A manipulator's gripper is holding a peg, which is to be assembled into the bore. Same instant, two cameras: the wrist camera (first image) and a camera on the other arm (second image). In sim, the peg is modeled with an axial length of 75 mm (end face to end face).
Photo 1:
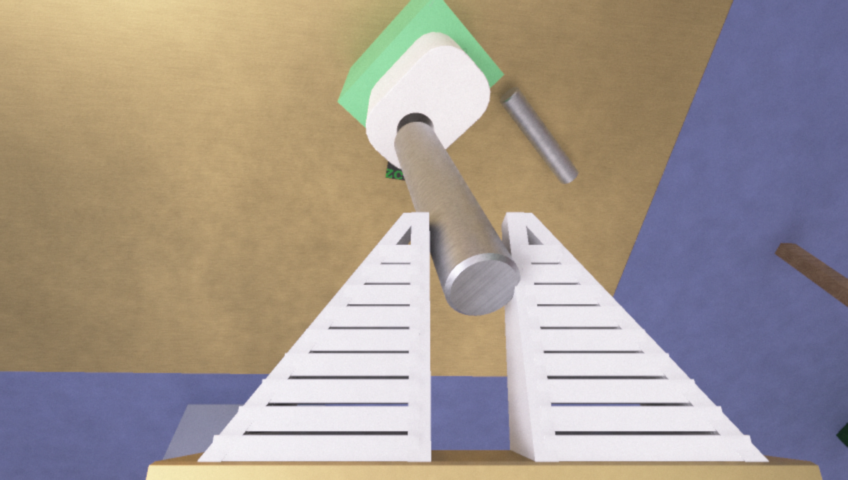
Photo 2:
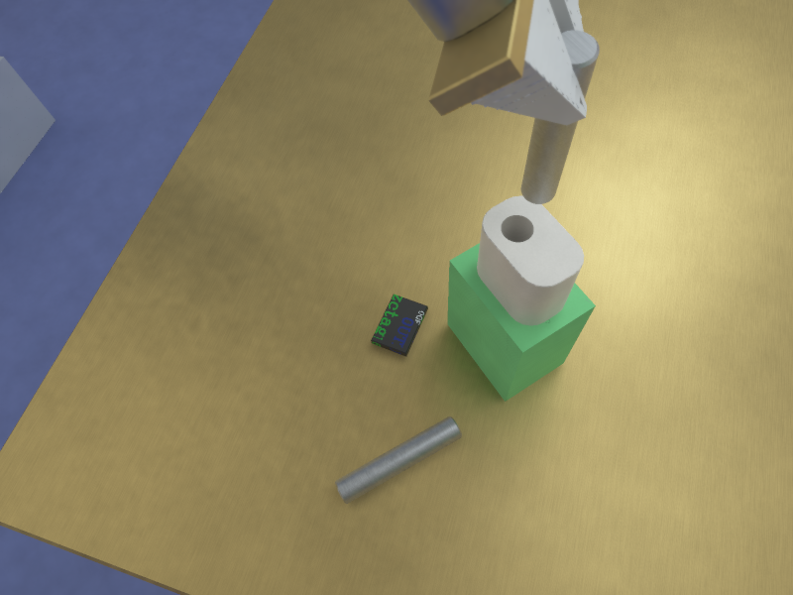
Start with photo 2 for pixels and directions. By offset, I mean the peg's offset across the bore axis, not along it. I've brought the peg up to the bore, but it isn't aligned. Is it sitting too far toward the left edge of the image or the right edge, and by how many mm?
The right edge, 4.8 mm
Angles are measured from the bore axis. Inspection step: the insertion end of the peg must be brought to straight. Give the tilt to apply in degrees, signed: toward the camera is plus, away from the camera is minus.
6°
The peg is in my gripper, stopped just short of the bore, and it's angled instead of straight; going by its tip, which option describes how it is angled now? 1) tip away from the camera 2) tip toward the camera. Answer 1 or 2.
1
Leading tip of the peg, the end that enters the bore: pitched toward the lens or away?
Away
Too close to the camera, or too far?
Too far.
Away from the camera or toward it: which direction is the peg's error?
Away from the camera.
